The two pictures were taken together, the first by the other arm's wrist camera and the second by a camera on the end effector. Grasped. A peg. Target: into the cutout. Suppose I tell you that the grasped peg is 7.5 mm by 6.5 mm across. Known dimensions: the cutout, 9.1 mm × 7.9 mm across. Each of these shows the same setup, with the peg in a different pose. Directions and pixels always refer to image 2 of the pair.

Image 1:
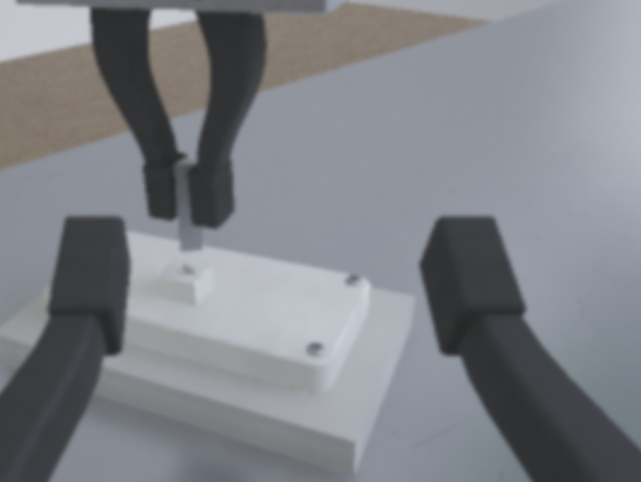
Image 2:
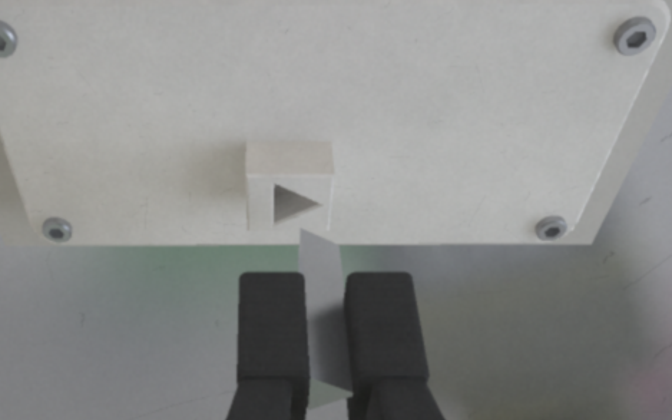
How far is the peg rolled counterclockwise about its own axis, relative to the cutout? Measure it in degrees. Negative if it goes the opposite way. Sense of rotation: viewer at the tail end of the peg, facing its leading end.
-0.3
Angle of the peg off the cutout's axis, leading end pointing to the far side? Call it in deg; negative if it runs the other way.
3.1

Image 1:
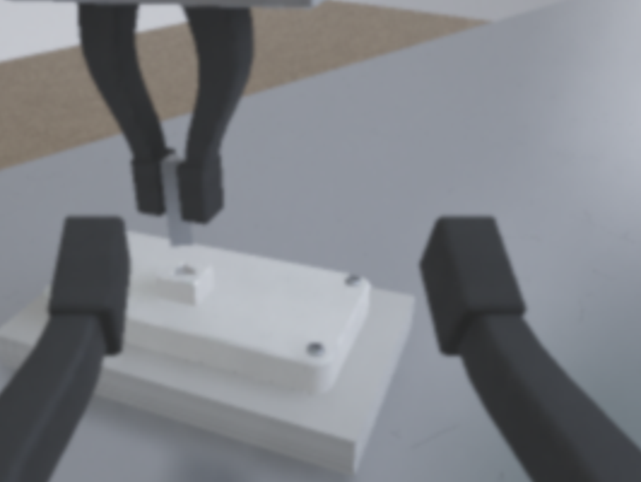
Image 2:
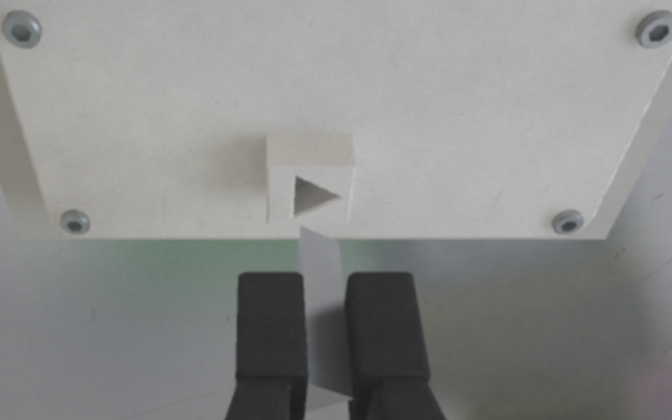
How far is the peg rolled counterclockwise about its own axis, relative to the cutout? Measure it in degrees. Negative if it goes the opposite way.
0.0
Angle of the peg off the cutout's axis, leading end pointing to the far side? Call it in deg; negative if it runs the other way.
0.0

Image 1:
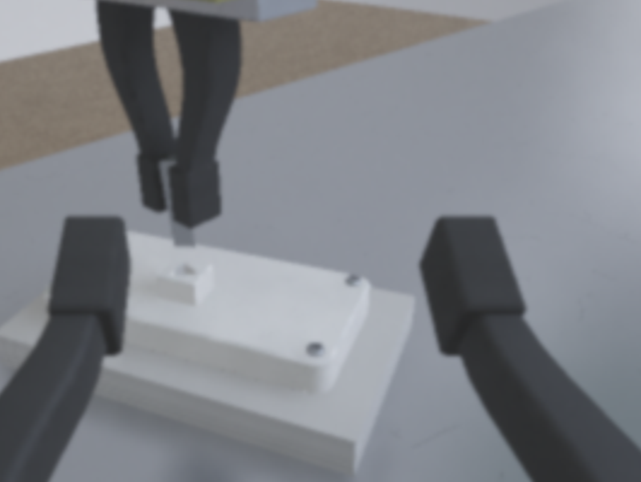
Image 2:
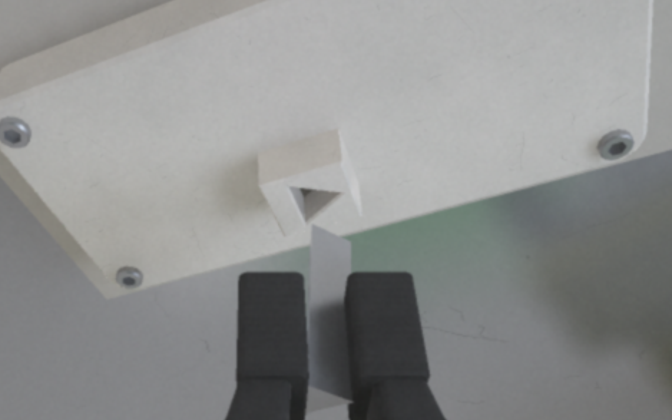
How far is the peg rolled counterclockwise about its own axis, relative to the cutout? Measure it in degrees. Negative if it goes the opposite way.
-21.1
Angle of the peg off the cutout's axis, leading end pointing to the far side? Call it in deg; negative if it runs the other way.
-0.9

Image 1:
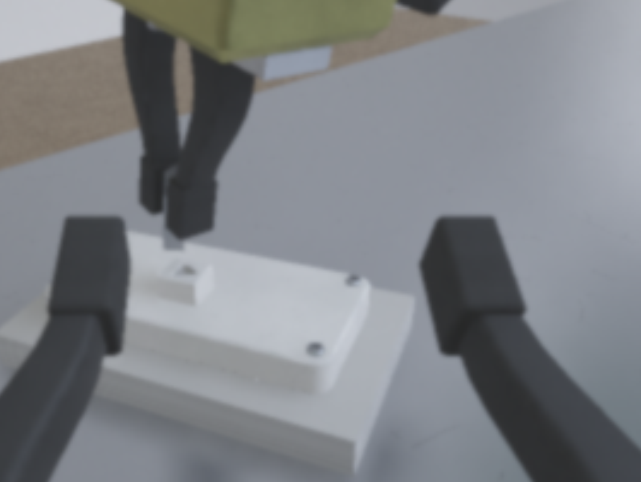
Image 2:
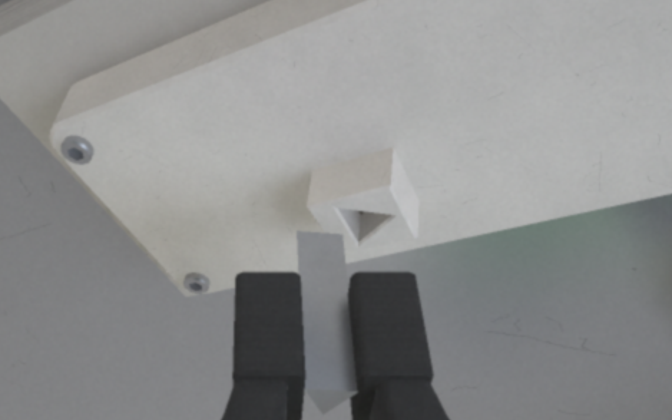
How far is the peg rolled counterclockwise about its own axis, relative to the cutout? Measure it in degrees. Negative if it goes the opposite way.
-4.2
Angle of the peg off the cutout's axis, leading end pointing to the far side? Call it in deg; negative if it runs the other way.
3.8

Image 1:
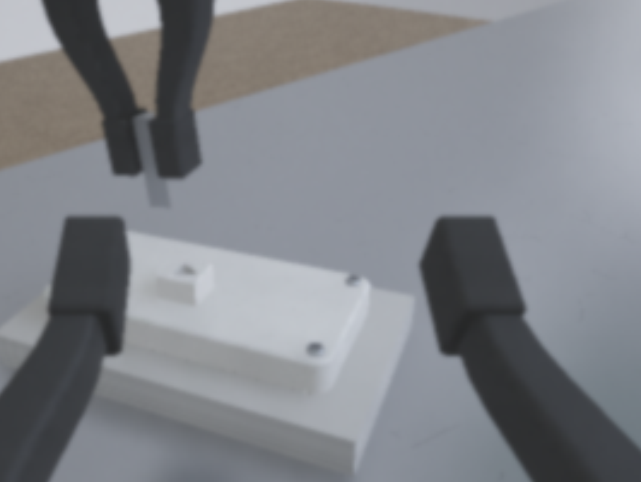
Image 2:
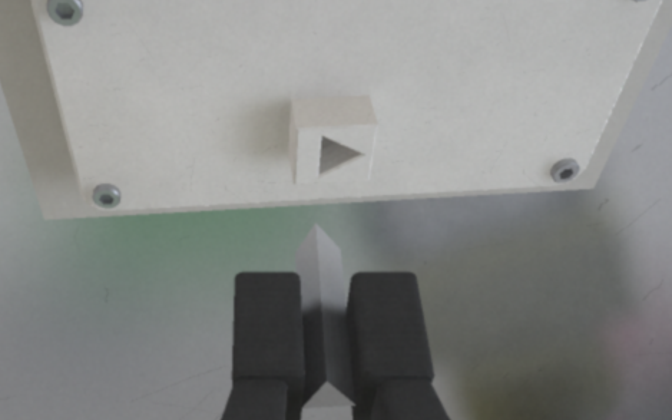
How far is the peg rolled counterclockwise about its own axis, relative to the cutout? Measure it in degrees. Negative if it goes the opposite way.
-23.6
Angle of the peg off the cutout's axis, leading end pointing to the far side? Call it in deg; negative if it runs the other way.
1.3

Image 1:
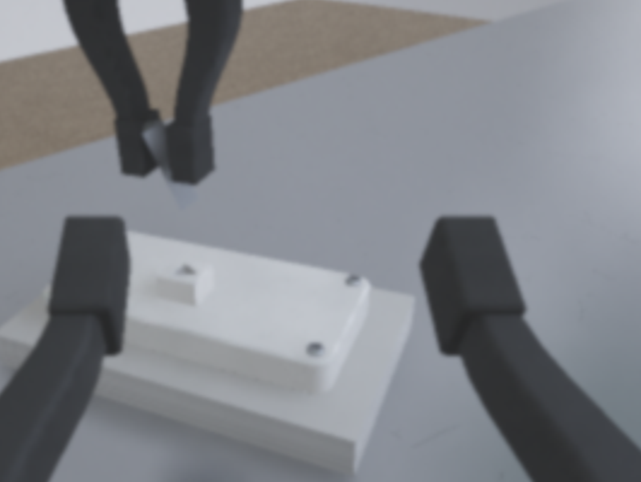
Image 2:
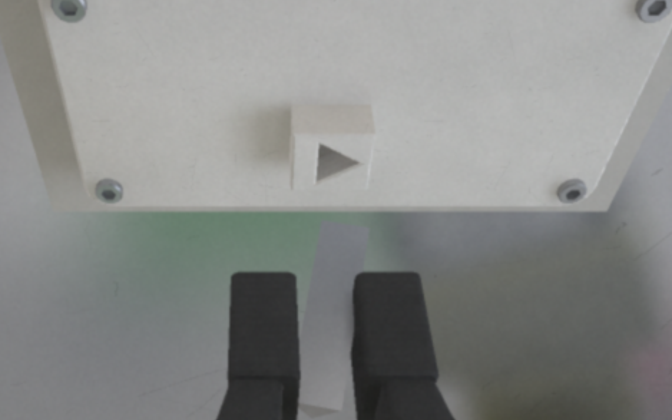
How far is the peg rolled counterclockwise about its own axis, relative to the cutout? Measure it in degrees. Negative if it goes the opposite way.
28.7
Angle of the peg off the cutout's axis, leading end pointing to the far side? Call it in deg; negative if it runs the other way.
-13.2
